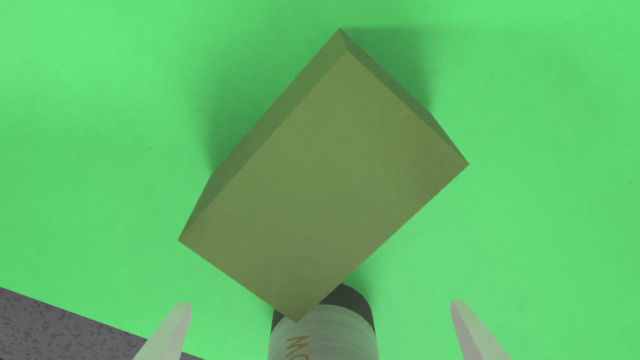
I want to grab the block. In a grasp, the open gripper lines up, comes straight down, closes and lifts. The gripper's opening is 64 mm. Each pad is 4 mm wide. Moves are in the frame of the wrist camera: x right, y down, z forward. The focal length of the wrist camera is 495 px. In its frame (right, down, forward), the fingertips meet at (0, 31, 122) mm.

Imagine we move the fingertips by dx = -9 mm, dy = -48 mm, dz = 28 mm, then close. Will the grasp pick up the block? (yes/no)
no
